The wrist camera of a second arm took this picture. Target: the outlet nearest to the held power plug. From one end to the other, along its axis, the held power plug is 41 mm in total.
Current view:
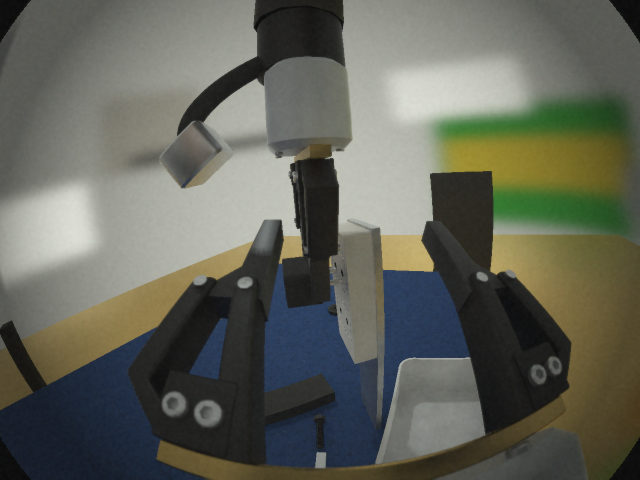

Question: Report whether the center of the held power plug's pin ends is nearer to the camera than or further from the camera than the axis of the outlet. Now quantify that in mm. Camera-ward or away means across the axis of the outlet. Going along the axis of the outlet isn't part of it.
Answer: Hard to tell from this view: somewhere between 11.0 mm nearer and 5.0 mm further. A closer look or another angle would help.
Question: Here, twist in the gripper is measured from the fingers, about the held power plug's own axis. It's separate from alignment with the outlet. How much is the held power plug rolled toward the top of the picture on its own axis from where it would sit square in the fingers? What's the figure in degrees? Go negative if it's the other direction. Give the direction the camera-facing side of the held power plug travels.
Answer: 0
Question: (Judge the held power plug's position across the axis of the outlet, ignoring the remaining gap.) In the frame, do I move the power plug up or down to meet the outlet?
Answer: up
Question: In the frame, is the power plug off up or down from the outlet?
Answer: down
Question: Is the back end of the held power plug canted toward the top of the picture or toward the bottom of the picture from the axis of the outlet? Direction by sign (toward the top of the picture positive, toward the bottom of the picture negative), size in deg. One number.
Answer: 3
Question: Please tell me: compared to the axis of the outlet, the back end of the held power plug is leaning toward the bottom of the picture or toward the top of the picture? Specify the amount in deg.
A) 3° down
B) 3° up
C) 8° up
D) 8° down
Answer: B
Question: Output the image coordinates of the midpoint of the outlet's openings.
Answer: (338, 269)
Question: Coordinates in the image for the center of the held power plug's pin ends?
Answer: (339, 275)
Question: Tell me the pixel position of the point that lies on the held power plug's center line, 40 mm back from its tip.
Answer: (285, 282)
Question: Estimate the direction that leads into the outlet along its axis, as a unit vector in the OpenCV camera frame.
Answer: [0.97, -0.17, 0.16]
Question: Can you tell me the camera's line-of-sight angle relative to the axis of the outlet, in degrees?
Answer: 78°
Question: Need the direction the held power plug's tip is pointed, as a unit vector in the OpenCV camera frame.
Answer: [0.98, -0.11, 0.15]
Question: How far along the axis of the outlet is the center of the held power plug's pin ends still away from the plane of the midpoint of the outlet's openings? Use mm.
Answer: 1.1 mm
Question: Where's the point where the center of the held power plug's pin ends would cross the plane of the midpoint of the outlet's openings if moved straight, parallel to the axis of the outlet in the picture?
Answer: (340, 274)
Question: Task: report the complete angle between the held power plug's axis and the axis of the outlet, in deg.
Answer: 3°
